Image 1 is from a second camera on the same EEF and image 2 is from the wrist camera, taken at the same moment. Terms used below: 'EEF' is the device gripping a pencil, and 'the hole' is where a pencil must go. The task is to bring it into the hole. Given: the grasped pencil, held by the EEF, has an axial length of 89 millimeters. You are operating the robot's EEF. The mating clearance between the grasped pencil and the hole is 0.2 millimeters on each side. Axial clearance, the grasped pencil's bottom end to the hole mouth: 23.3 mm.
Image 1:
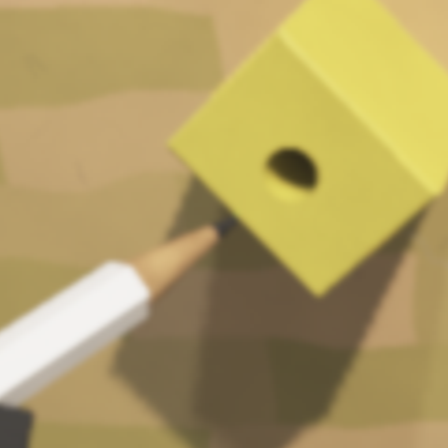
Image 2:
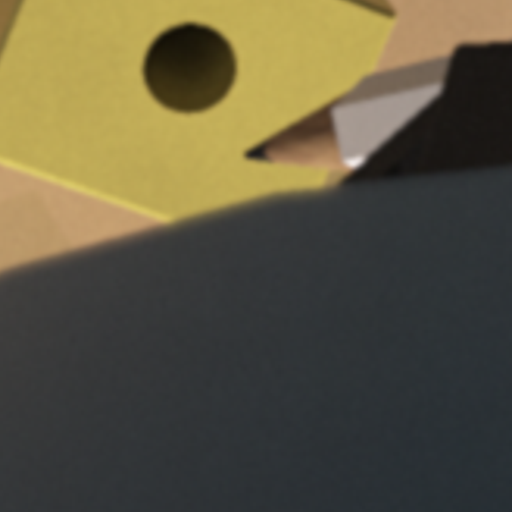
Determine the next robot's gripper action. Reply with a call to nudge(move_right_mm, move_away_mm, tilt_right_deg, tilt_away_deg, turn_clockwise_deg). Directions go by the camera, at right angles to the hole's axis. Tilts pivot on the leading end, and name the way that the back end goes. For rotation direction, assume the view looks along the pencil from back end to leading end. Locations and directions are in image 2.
nudge(-1.9, -2.0, -30, 14, 0)
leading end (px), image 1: (237, 217)
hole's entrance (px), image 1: (291, 174)
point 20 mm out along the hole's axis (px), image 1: (256, 222)
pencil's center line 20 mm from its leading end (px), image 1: (132, 287)
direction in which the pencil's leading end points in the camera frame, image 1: [0.70, -0.48, 0.52]
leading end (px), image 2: (248, 155)
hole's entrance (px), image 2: (190, 68)
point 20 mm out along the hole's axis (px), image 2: (215, 132)
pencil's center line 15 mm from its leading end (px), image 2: (338, 135)
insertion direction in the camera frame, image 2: [-0.23, -0.32, 0.92]
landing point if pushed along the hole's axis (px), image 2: (215, 79)
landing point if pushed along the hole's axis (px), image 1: (279, 161)
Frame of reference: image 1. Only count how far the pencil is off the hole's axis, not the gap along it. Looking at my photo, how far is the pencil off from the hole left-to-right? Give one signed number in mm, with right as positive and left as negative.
-1.9 mm
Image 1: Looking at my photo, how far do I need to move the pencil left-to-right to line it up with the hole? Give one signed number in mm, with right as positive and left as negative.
+1.9 mm
